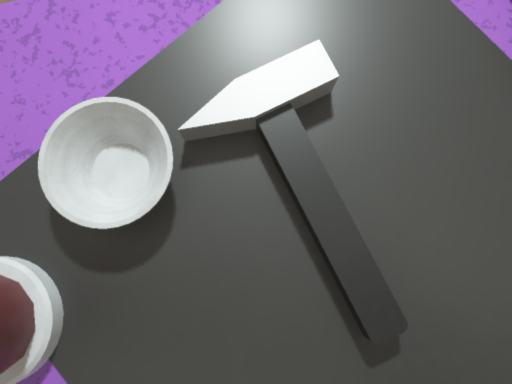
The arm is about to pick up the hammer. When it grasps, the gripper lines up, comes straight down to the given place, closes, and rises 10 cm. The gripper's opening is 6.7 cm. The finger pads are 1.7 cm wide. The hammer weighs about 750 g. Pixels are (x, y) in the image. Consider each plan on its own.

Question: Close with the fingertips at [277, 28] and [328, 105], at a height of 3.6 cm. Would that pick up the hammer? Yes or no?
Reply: No

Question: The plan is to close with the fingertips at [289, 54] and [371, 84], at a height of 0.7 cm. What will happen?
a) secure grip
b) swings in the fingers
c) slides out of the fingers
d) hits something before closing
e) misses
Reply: c
